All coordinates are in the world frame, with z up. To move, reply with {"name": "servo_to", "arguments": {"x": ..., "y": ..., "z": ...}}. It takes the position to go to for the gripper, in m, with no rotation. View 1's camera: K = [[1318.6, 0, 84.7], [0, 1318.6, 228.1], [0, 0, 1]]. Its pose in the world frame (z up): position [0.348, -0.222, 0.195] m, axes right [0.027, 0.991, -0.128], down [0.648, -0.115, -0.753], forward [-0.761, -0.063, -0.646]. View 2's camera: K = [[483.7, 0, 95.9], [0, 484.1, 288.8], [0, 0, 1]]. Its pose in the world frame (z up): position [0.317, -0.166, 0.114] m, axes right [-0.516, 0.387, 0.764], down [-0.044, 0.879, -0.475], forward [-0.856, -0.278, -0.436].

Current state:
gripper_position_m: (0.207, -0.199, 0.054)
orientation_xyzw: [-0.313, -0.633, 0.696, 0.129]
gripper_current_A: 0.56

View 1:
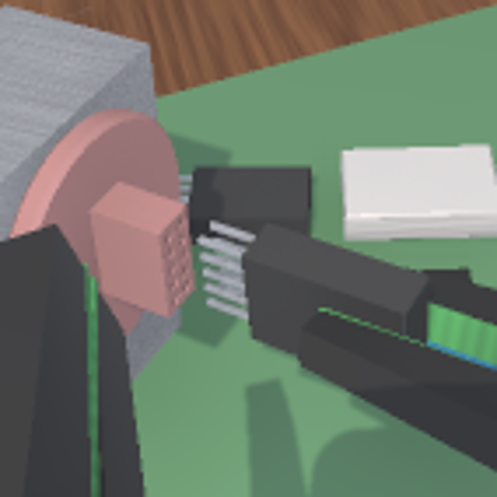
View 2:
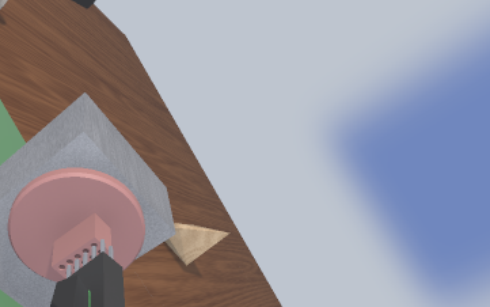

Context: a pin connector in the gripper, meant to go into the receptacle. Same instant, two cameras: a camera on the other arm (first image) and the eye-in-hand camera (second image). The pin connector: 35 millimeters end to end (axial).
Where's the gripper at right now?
(0.207, -0.199, 0.054)
